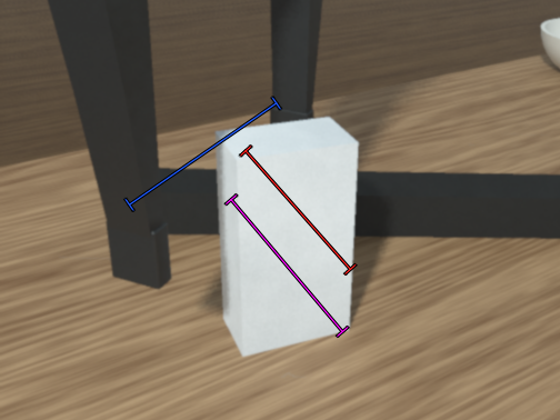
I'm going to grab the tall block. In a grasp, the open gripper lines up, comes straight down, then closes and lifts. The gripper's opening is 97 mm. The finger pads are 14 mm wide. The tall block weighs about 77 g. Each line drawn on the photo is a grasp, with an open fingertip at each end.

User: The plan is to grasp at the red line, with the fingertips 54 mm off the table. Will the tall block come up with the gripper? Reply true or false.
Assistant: true
